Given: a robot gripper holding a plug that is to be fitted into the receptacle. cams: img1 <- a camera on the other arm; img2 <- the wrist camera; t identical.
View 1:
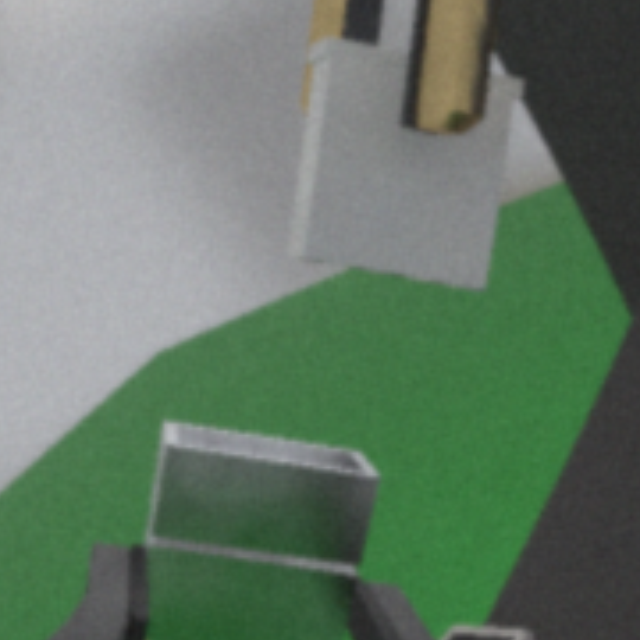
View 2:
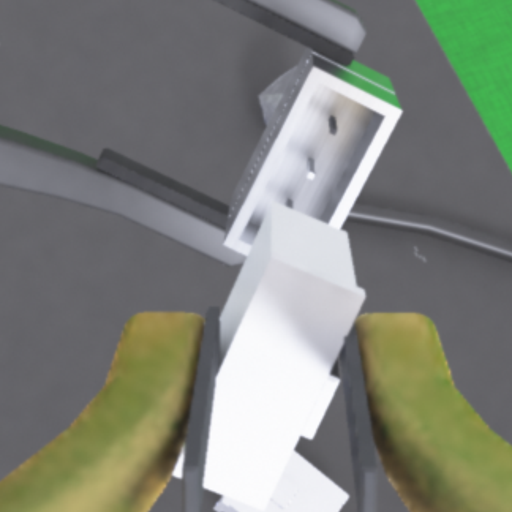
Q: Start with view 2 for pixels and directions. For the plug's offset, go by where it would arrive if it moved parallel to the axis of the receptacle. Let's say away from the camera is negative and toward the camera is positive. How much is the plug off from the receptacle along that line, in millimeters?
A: -8.2 mm

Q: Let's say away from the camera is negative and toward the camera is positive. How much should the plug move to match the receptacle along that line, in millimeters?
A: +8.2 mm

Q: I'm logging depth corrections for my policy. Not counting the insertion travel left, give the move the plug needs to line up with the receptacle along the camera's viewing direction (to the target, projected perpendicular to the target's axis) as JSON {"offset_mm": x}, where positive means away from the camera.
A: {"offset_mm": -8.2}

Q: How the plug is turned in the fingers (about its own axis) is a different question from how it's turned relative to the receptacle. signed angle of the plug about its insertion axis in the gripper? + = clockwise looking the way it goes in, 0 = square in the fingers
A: +23°

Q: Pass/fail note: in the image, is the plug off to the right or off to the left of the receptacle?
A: Off to the left

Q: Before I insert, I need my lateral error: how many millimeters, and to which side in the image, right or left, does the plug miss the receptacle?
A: 4.7 mm, left

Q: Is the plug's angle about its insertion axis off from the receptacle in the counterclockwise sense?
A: Yes.
